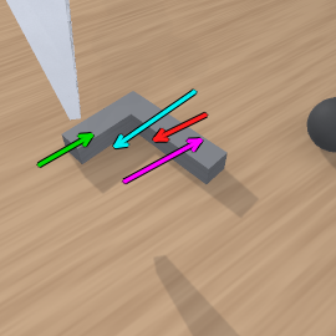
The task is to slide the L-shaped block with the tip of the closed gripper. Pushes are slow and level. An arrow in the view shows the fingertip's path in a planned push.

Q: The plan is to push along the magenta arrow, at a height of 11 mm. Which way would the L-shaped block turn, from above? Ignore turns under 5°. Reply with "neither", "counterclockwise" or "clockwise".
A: counterclockwise
